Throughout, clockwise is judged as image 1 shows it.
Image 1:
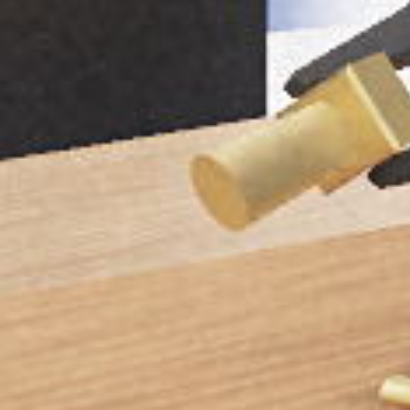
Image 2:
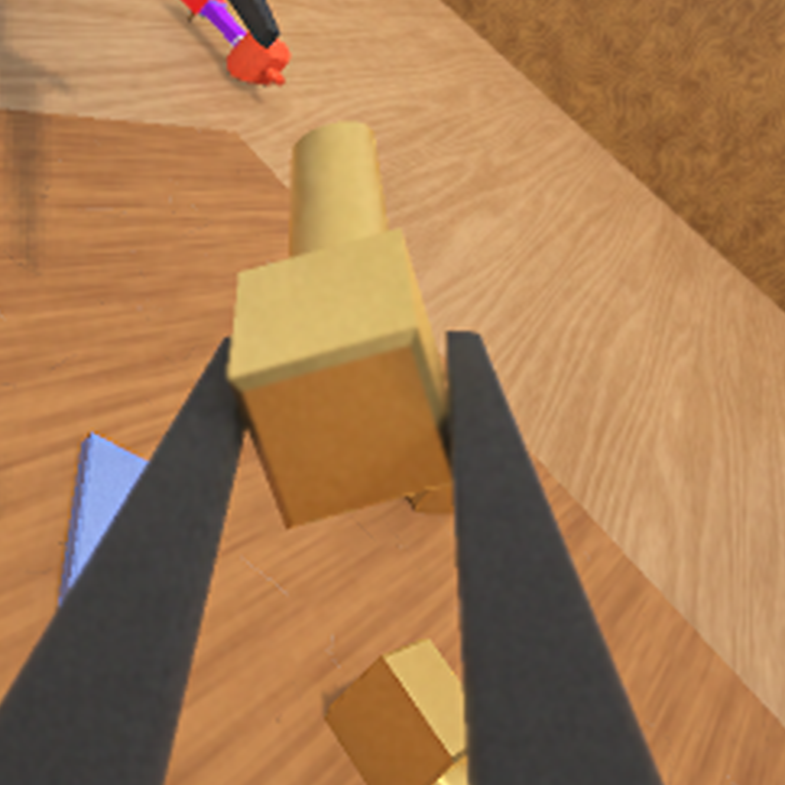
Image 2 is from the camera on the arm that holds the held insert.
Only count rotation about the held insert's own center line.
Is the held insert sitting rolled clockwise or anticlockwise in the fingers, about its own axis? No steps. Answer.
Clockwise
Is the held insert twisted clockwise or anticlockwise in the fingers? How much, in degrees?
14° clockwise
